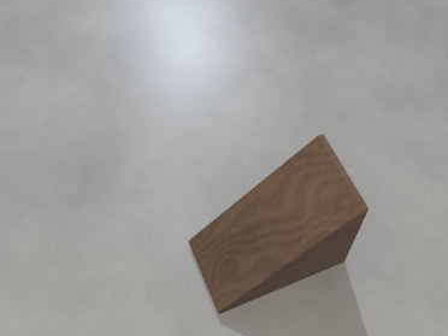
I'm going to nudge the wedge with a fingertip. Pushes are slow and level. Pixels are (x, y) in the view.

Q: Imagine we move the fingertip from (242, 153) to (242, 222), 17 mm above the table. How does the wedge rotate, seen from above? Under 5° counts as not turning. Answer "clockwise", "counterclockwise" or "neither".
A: counterclockwise
